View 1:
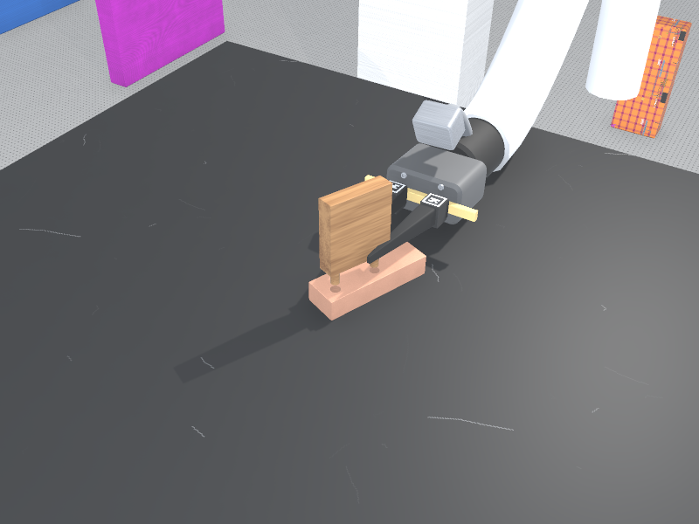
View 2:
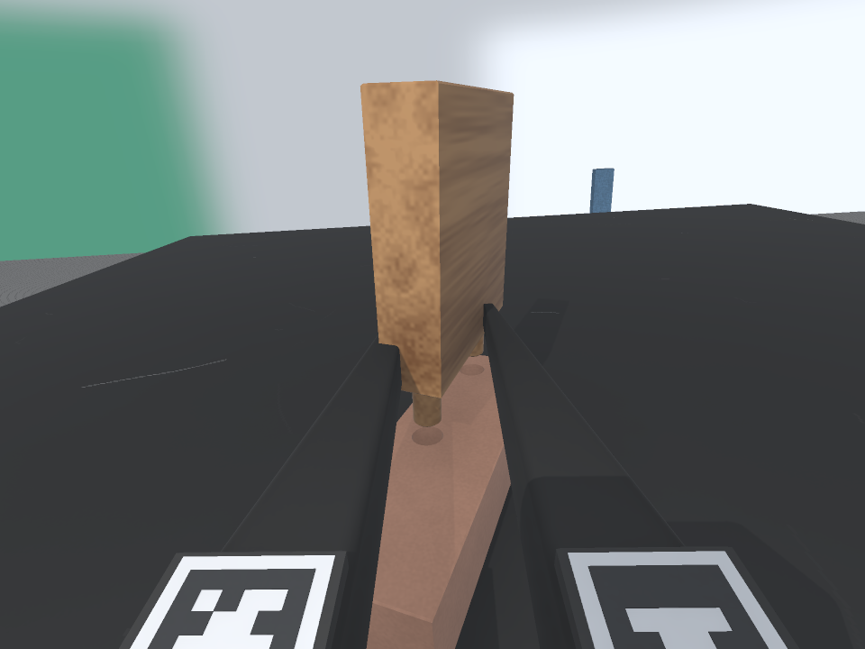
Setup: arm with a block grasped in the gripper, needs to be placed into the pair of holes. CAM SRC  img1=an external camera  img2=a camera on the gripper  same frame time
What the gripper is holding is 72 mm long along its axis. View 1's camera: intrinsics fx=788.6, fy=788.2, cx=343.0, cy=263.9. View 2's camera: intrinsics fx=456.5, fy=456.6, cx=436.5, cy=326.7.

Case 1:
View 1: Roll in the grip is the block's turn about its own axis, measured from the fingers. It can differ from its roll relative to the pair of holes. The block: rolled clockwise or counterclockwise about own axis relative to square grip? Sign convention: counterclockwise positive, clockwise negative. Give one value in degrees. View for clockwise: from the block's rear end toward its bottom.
-21
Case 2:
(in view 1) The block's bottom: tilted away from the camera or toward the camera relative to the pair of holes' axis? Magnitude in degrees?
toward, 4 degrees
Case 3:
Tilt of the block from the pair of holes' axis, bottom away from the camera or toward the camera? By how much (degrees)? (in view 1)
toward, 4 degrees
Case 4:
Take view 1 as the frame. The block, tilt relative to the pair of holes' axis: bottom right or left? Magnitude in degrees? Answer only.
0 degrees
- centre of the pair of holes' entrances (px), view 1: [355, 279]
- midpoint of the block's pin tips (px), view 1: [354, 274]
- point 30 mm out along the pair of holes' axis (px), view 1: [356, 248]
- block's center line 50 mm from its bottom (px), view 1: [355, 217]
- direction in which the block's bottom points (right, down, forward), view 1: [0.00, 0.82, 0.58]
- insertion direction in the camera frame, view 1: [-0.01, 0.77, 0.64]
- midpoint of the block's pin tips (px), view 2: [452, 381]
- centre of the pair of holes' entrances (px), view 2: [452, 398]
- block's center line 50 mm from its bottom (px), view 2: [453, 197]
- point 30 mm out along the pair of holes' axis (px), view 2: [447, 297]
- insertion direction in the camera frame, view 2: [0.06, 0.93, 0.37]
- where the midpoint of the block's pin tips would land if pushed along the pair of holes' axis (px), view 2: [453, 398]
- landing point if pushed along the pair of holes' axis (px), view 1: [354, 279]
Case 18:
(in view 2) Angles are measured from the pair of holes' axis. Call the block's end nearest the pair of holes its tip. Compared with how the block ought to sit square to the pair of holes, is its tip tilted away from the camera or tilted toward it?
Away from the camera
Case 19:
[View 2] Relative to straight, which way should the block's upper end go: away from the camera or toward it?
Its upper end should go away from the camera.
